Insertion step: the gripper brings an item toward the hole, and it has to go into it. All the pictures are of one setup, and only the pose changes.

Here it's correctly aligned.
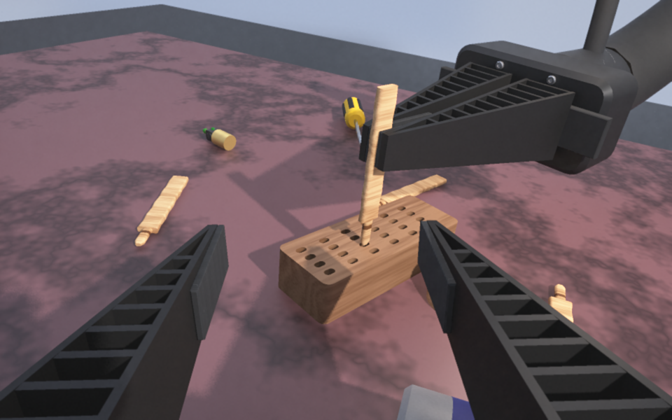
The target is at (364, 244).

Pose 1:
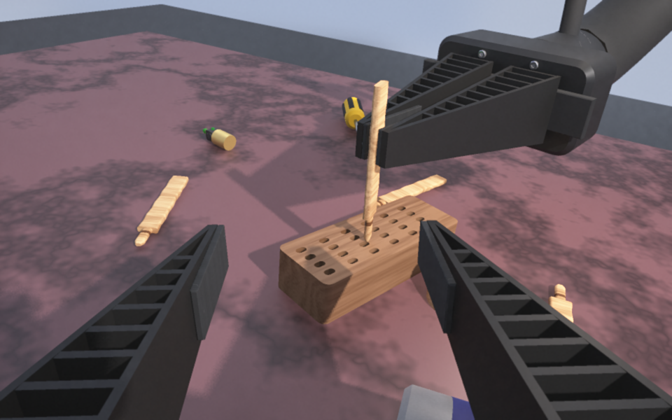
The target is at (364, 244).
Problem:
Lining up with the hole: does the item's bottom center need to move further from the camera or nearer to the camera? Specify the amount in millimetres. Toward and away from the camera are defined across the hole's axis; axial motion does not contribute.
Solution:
4 mm nearer

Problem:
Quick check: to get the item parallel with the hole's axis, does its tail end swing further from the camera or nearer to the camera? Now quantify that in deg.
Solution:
0.5° further

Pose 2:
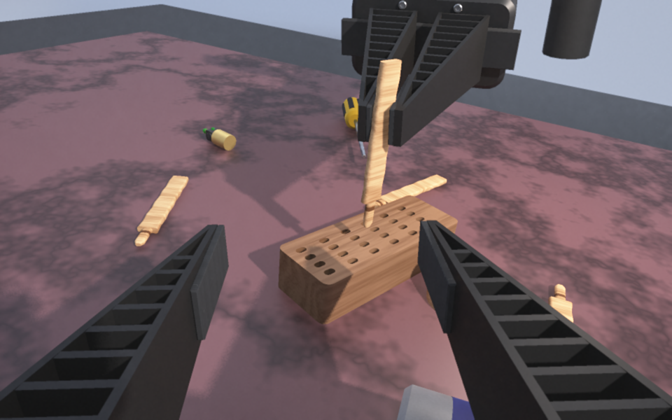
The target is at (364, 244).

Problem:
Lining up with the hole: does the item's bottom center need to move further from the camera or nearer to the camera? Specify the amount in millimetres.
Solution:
0 mm

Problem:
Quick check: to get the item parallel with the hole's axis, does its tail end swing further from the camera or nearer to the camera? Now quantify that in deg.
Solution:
0.3° nearer

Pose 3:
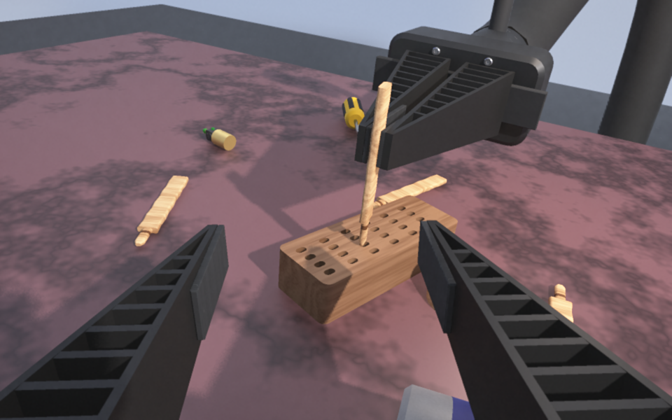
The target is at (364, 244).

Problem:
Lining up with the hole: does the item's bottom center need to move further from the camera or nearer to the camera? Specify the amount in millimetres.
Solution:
1 mm further

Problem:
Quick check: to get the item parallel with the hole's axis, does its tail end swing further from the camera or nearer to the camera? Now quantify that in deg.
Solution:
0.0°

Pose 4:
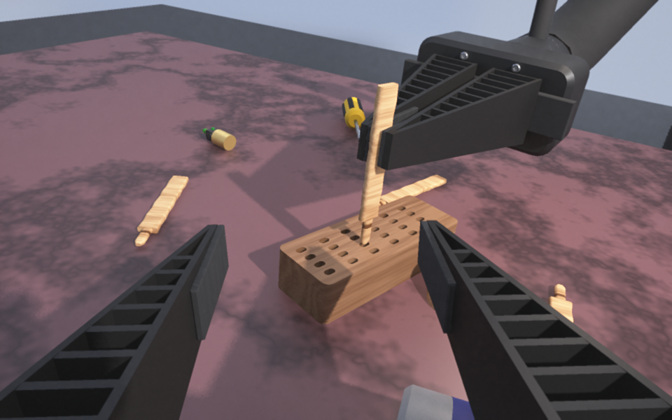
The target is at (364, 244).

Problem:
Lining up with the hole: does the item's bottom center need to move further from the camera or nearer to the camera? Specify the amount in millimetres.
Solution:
0 mm

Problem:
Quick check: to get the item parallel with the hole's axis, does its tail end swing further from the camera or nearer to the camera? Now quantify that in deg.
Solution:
0.1° nearer

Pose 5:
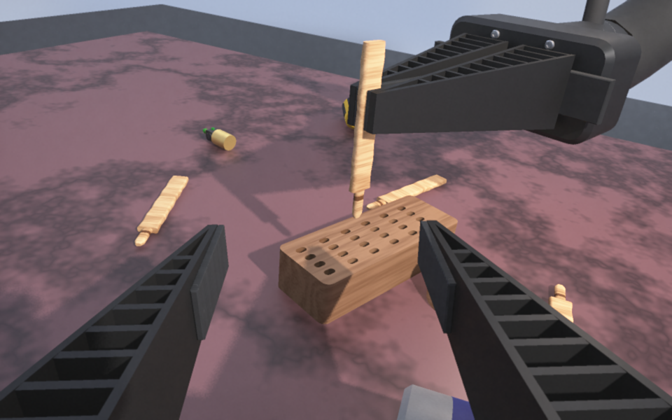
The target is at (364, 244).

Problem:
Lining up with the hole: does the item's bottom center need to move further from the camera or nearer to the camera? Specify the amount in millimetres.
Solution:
6 mm further

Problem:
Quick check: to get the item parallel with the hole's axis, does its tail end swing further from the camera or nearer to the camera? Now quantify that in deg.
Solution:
1.5° nearer

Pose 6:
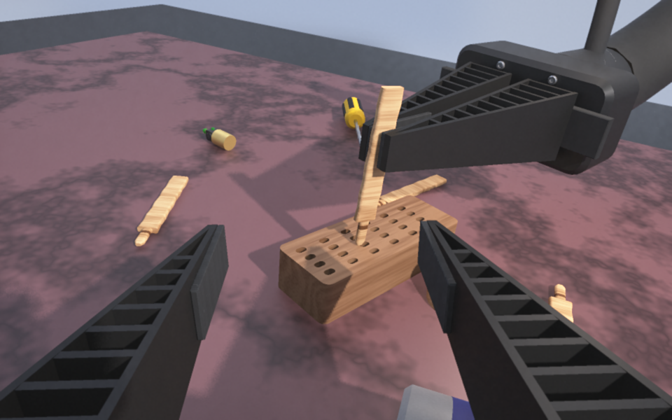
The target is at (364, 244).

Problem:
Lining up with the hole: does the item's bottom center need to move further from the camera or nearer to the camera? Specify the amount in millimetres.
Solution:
1 mm further

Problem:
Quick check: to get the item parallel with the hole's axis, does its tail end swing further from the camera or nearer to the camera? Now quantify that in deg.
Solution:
0.6° nearer

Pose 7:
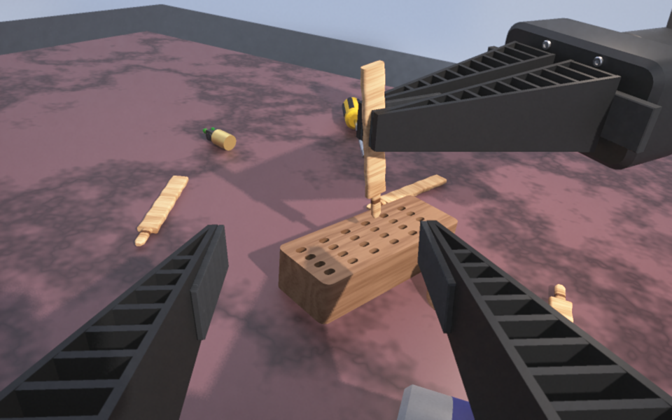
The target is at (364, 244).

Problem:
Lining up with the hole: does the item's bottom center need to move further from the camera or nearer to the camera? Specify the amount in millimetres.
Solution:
11 mm nearer

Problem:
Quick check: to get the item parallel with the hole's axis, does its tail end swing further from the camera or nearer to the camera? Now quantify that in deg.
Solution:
9.6° further
